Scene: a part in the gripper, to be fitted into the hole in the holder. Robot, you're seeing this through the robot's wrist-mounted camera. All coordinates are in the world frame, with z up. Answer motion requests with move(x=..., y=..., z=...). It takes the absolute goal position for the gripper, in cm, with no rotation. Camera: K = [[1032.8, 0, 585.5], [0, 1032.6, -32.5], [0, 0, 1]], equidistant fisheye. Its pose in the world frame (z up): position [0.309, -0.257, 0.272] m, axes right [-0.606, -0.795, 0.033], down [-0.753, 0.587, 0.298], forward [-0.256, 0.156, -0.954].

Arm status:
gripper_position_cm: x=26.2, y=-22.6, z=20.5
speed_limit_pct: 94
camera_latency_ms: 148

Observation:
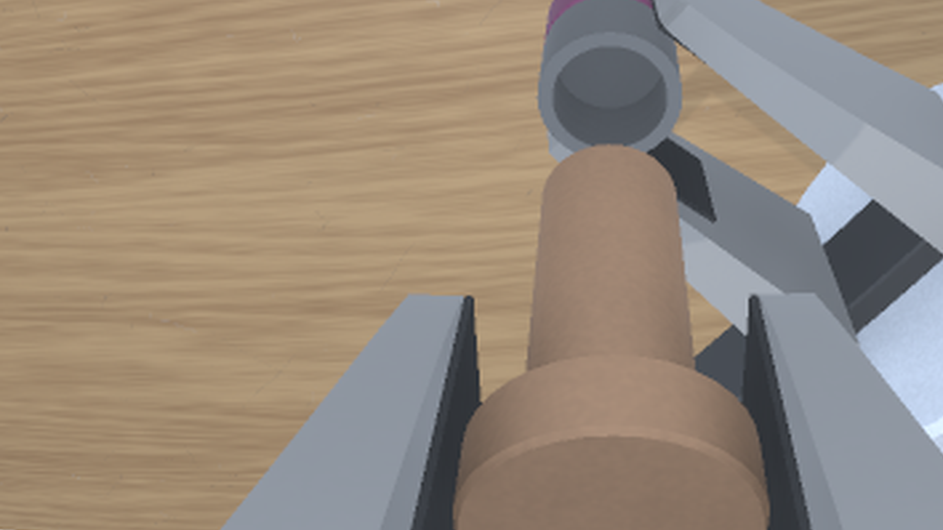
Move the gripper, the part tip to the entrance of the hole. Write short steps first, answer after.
Now at x=26.2, y=-22.6, z=20.5
Move by x=0.0, y=-0.2, z=-2.2
x: 26.2 + 0.0 = 26.2
y: -22.6 - 0.2 = -22.8
z: 20.5 - 2.2 = 18.3
Final answer: move(x=26.2, y=-22.8, z=18.3)
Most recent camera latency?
148 ms
